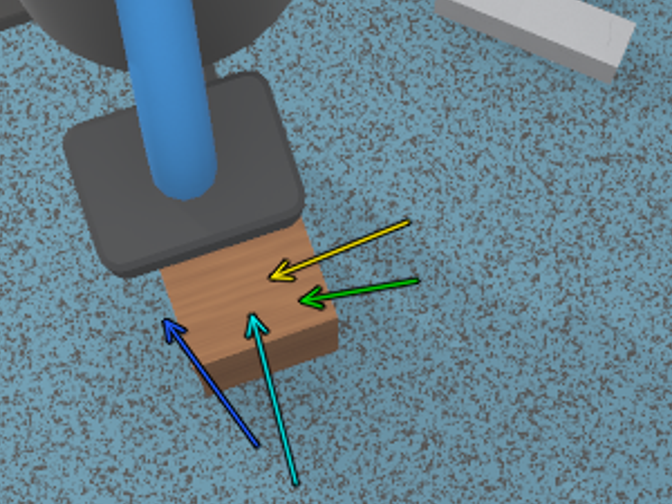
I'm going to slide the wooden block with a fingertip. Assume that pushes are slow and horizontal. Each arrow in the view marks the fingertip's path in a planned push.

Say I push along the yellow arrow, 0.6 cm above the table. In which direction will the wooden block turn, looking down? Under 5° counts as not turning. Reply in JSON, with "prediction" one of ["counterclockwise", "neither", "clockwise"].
{"prediction": "counterclockwise"}
